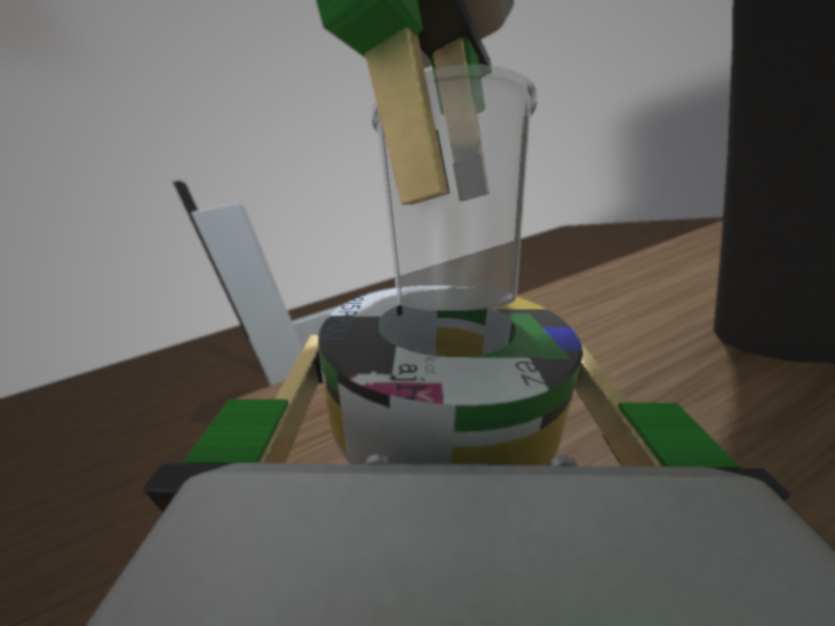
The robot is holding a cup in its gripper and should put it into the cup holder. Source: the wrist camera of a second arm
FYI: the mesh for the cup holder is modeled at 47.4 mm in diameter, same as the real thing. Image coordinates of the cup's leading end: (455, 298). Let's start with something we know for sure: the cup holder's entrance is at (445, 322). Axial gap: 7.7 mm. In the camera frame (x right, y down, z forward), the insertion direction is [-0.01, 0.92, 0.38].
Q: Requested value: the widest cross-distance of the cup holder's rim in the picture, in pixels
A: 139
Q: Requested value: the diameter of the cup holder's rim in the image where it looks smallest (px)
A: 57
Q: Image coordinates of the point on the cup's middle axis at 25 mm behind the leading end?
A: (453, 224)
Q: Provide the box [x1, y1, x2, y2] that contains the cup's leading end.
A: [397, 290, 515, 310]
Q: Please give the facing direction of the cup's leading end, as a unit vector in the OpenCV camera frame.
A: [0.05, 0.98, 0.21]
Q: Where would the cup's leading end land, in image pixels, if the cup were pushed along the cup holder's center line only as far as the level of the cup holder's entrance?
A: (454, 318)
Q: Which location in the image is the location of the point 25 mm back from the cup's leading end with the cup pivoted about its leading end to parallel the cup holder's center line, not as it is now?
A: (459, 224)
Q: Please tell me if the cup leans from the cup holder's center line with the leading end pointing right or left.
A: right
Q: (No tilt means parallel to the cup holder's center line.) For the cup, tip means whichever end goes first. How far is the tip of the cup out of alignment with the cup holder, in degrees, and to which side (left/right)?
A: 4.5 degrees, right
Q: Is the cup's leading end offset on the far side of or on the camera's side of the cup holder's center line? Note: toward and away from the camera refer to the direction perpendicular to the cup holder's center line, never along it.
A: far side
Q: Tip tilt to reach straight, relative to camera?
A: 9.5° away from the camera.
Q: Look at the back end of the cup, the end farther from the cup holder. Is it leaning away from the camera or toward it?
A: Away
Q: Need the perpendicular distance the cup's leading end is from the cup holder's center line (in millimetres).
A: 5
